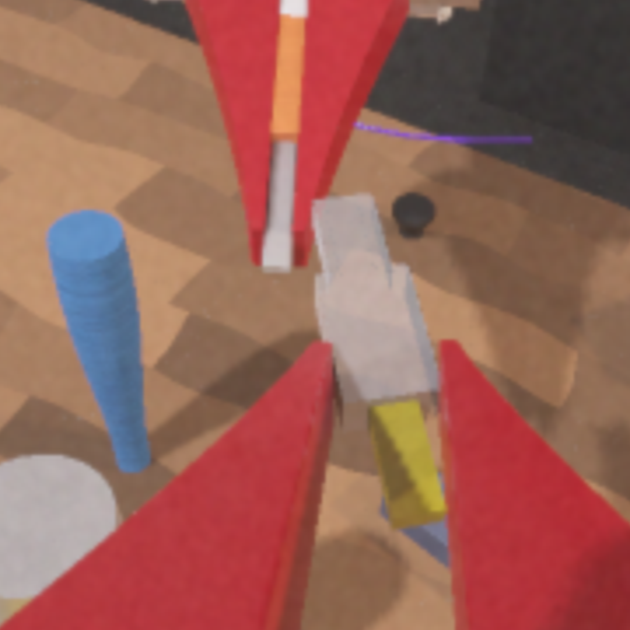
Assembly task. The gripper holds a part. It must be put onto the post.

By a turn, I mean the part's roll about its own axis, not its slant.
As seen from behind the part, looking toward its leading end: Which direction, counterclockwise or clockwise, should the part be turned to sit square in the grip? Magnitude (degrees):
5 degrees counterclockwise

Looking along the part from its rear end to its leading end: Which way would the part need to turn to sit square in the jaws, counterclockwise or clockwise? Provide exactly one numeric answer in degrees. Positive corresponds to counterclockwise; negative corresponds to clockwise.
5

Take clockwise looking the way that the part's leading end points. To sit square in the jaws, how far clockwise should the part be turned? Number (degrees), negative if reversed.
-5
